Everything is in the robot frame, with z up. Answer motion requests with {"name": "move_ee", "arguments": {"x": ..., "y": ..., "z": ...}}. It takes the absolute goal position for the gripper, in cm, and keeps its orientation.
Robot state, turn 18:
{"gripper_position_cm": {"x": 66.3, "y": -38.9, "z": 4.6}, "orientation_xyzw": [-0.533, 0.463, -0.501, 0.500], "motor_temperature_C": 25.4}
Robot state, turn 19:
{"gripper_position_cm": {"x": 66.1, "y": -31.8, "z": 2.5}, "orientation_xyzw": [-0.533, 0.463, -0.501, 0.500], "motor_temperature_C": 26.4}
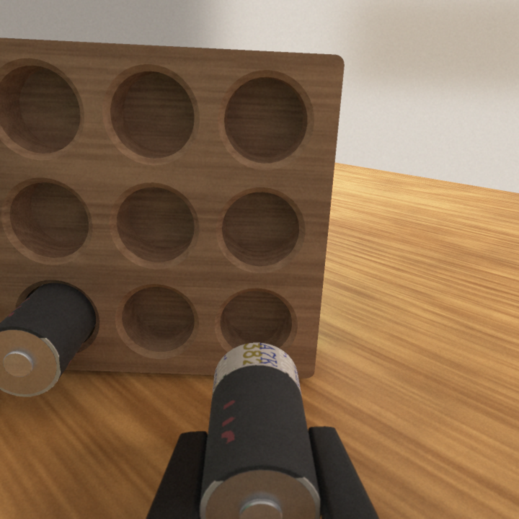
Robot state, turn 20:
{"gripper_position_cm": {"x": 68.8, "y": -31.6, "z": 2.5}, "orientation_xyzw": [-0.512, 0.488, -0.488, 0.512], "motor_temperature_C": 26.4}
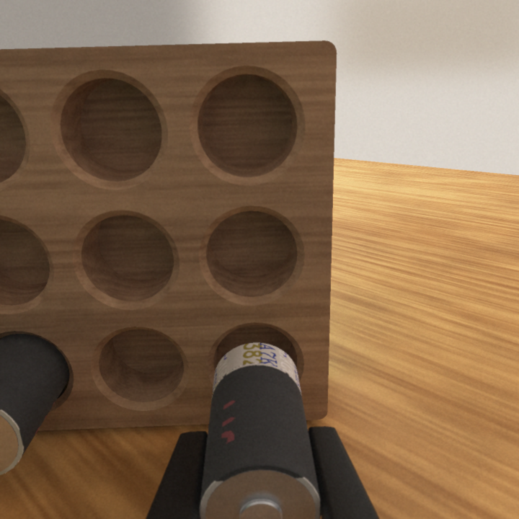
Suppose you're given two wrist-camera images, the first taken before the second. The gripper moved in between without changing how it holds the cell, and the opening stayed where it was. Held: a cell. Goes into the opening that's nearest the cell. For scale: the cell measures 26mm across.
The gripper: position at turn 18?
{"x": 66.3, "y": -38.9, "z": 4.6}
